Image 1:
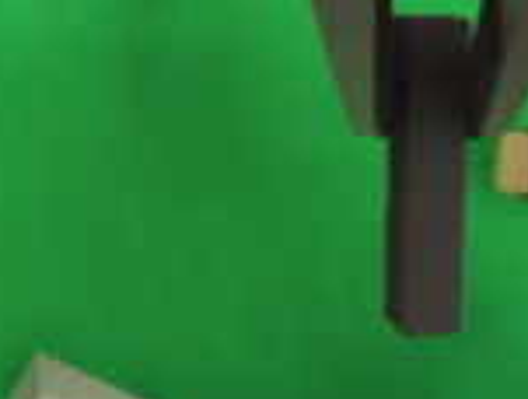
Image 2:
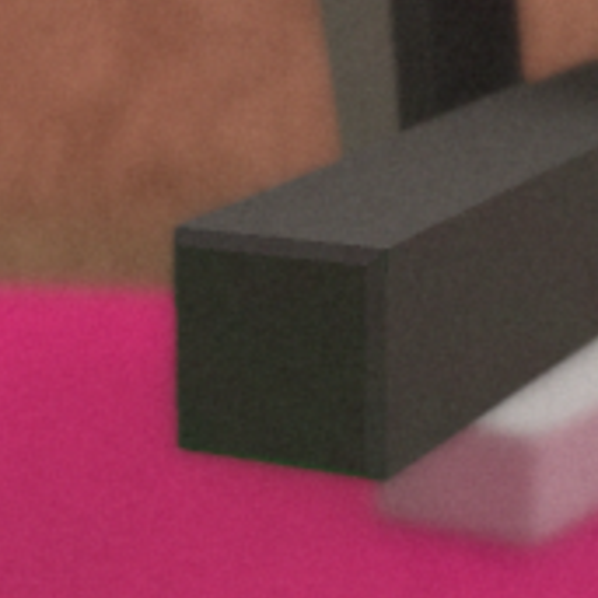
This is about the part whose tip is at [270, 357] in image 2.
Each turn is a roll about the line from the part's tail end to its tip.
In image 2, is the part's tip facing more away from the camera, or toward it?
Toward
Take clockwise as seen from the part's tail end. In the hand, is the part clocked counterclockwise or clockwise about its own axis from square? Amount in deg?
Counterclockwise, 19°
